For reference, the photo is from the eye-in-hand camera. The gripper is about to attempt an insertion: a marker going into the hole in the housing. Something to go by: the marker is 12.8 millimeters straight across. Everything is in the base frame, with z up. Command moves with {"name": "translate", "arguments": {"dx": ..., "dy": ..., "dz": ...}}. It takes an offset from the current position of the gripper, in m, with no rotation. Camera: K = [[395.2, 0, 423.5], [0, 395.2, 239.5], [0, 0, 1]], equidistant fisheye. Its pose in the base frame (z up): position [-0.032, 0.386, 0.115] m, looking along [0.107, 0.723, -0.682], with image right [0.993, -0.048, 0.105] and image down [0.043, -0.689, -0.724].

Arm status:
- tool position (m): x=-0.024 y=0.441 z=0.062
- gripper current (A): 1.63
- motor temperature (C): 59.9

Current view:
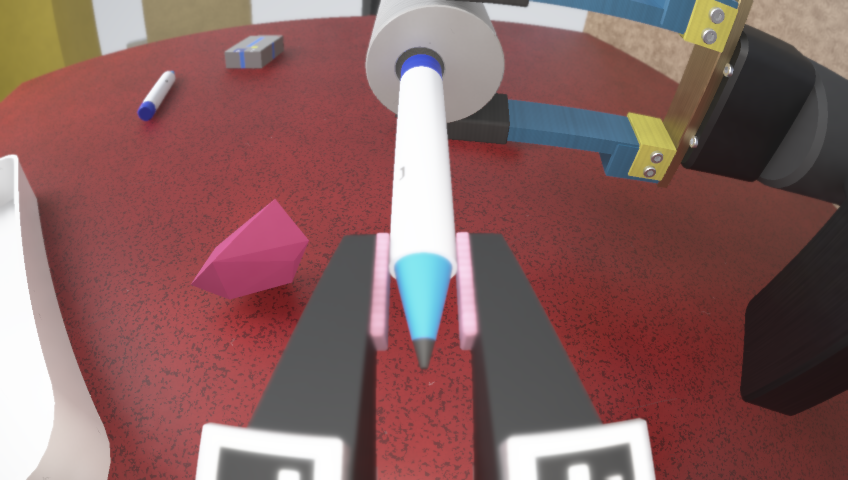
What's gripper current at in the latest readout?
1.63 A
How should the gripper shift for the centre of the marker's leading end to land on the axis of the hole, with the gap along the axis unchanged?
{"name": "translate", "arguments": {"dx": -0.001, "dy": 0.000, "dz": 0.000}}
